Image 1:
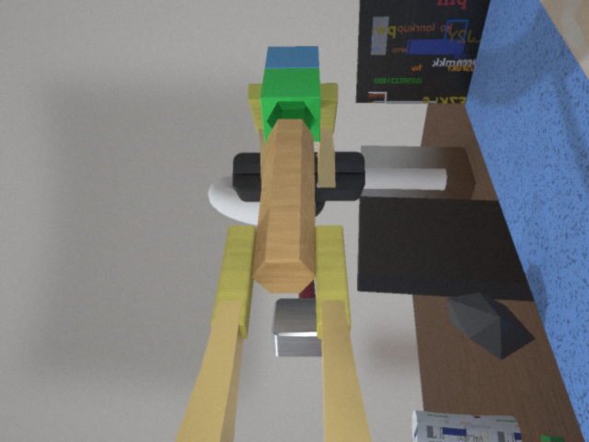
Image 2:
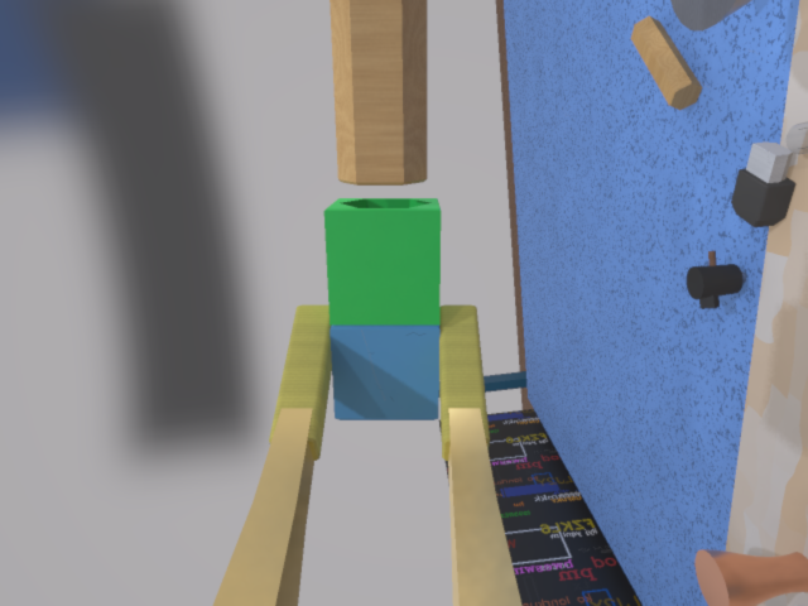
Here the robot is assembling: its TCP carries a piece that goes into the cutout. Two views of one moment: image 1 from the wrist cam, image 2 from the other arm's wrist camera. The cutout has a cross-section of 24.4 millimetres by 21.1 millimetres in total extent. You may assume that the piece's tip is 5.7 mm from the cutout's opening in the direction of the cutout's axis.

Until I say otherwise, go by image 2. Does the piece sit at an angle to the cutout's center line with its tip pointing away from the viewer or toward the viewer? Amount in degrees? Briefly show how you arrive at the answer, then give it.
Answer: Tip at (382, 182)
30 mm back along its center line: (379, 51)
If it were straight, that would be at (380, 51)
The difference has a component of 0.0 px toward the viewer
At about 0.61 px/mm, that's 0.0 / 0.61 = 0.0 mm
Its tail end leans asin(0.0 / 30) = 0° that way
=> 0°

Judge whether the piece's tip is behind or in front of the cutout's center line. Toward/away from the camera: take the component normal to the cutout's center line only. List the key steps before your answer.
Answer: Image 2: tip at (382, 182), cutout at (385, 203)
Image 1: tip at (290, 135), cutout at (291, 121)
Let g be the gap along the axis, d the offset away from image 2's camera, and s the offset to the right in image 2
s ≈ -0.6 mm
In image 2 it looks 5.1 mm out along the axis: 0.99 g + 0.12 d = 5.1
In image 1 it looks 7.0 mm out along the axis: 0.53 g - 0.84 d - 0.12 s = 7.0
Solving: g = 5.7 mm, d = -4.6 mm
=> In front

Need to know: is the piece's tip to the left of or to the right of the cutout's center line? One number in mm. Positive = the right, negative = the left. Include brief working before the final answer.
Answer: Tip at (382, 182), cutout at (385, 203)
Gap along the axis ≈ 5.7 mm
Pushed straight in, it lands at (383, 205)
Its miss has a component of 2.4 px to the left
Scale that way ≈ 3.88 px/mm
Offset = 2.4 / 3.88 = 0.6 mm
=> -0.6

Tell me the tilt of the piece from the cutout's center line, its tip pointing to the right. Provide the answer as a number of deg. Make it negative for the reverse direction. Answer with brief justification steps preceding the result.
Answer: Tip at (382, 182)
30 mm back along its center line: (379, 51)
If it were straight, that would be at (380, 51)
The difference has a component of 0.4 px to the left
At about 4.27 px/mm, that's 0.4 / 4.27 = 0.1 mm
Its tail end leans asin(0.1 / 30) = 0° that way
=> 0
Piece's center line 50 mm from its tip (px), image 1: (287, 207)
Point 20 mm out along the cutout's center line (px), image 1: (290, 145)
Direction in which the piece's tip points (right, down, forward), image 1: [0.00, -0.73, 0.69]
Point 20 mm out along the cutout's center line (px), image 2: (384, 122)
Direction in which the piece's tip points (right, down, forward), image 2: [0.00, 0.95, 0.30]
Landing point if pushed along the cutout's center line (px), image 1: (291, 129)
